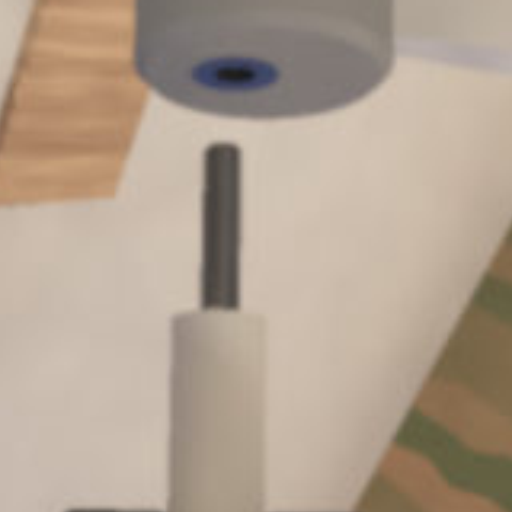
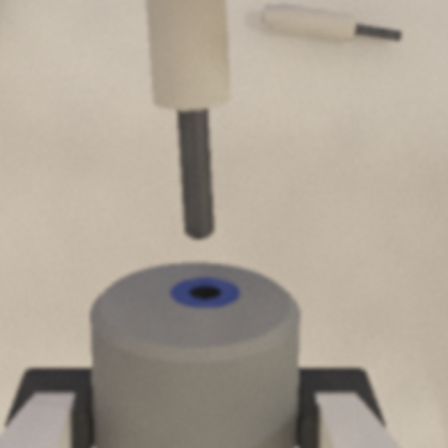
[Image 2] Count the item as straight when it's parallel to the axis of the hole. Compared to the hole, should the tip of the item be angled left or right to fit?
Left.
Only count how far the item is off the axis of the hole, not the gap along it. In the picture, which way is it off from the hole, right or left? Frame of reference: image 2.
left
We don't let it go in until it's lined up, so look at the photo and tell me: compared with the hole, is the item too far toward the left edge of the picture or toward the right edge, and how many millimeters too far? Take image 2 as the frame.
Toward the left edge, 0.7 mm
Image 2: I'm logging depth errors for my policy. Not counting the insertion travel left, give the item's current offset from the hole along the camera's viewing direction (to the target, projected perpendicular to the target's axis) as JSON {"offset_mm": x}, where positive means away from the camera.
{"offset_mm": 1.4}
